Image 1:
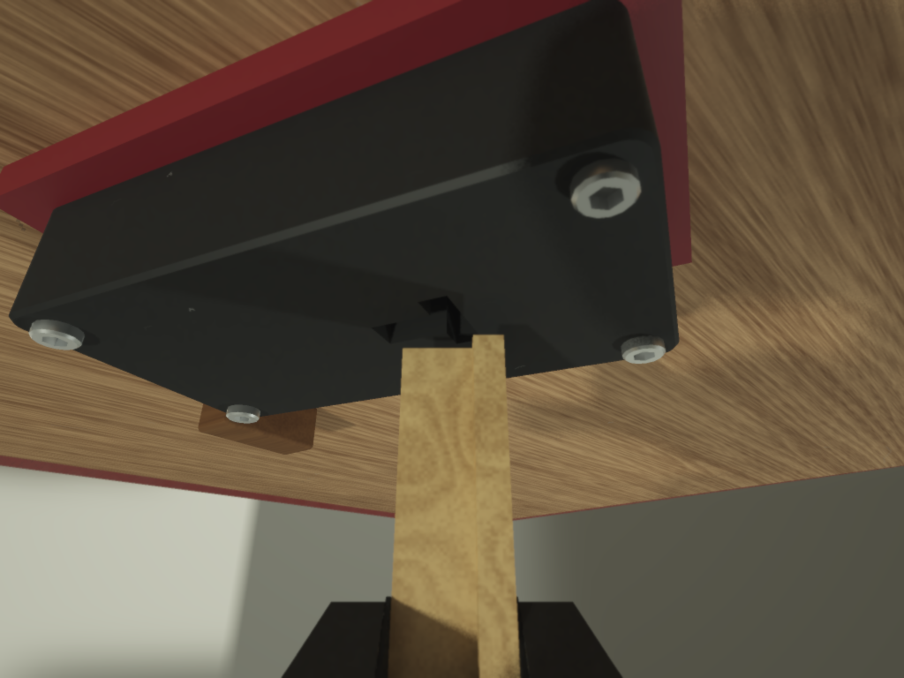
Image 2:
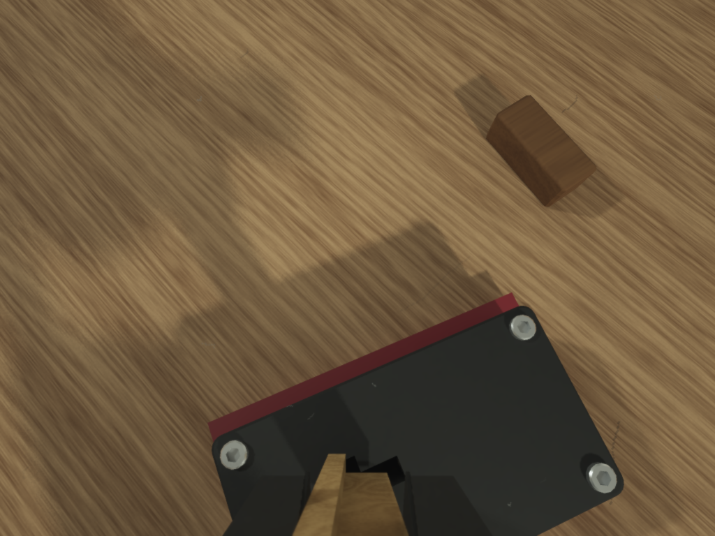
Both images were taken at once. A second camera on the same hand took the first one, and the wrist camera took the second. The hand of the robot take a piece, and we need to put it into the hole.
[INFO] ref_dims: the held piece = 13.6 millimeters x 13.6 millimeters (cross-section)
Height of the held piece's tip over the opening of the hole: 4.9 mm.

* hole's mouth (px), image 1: [422, 327]
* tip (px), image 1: [451, 356]
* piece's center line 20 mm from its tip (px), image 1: [451, 501]
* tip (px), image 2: [357, 486]
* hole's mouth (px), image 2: [375, 479]
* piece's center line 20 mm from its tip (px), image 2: [357, 510]
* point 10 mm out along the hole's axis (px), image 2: [377, 489]
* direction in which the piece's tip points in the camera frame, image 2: [0.00, 0.27, 0.96]
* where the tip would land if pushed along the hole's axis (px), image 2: [357, 481]
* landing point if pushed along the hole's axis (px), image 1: [451, 326]
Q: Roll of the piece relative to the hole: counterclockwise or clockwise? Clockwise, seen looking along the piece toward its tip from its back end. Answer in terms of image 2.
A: clockwise
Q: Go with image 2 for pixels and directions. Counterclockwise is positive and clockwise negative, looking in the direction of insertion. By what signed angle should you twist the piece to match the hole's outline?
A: +23°
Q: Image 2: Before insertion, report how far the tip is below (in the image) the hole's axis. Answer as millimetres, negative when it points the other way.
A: 0
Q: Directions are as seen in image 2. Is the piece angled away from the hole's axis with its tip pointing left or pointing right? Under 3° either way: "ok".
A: ok
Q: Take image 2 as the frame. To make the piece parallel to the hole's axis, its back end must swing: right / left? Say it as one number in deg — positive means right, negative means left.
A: 0
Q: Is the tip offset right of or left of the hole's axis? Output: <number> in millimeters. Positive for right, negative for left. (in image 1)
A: +4
